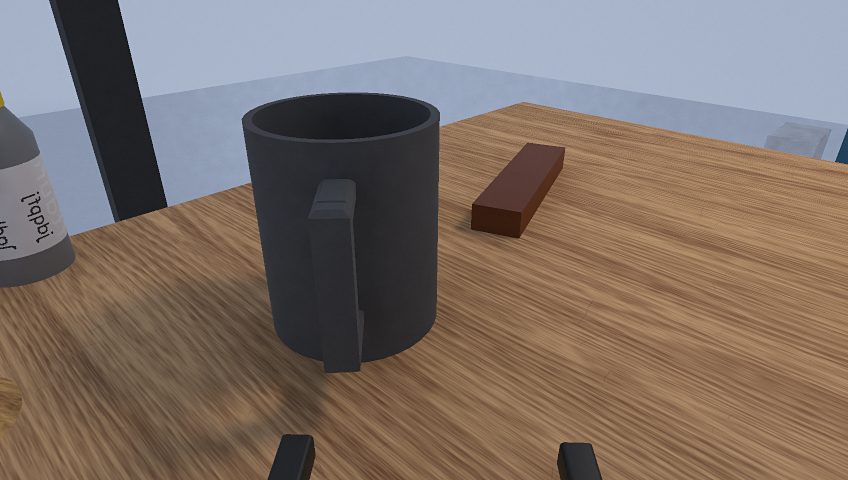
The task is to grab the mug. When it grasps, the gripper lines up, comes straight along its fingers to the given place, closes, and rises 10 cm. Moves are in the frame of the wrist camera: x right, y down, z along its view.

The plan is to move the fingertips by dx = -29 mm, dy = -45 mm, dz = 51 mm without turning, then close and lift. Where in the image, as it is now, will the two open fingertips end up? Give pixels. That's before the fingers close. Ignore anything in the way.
(262, 263) and (438, 266)

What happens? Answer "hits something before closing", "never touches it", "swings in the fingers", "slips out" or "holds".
holds

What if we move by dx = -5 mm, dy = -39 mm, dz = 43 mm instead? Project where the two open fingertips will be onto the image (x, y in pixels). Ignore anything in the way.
(327, 280) and (511, 284)

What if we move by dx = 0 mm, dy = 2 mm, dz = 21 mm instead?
(329, 424) and (539, 430)
